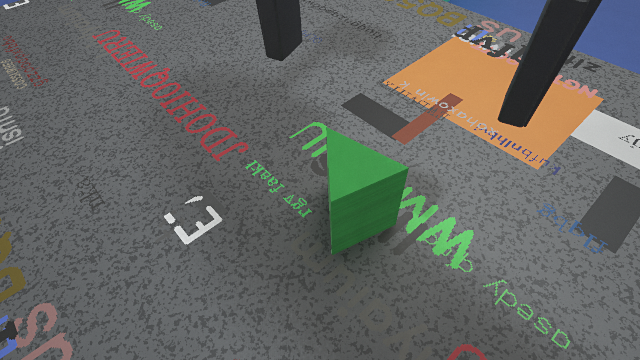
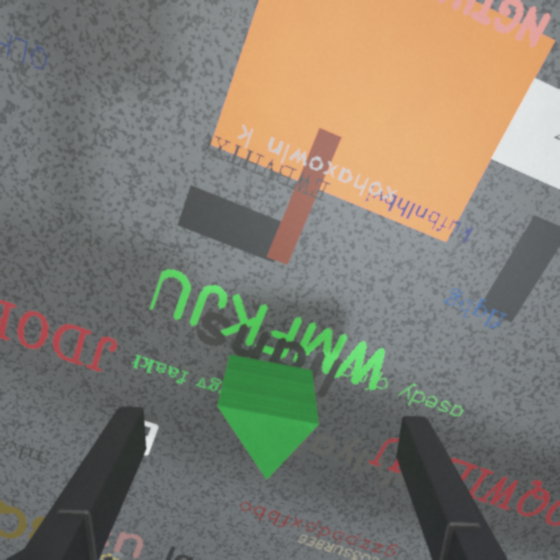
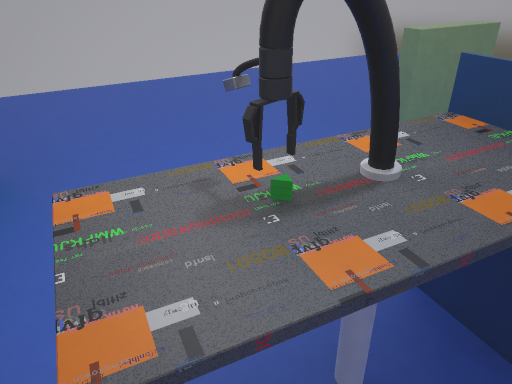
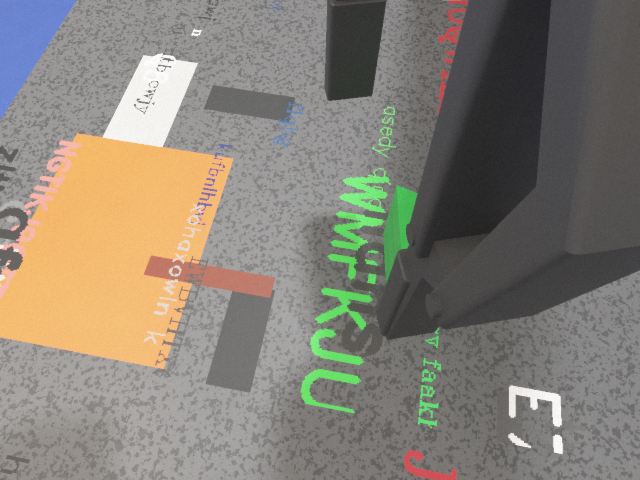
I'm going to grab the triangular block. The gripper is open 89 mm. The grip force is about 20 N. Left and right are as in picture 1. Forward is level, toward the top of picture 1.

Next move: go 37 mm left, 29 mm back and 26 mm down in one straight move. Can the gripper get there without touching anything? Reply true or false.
true
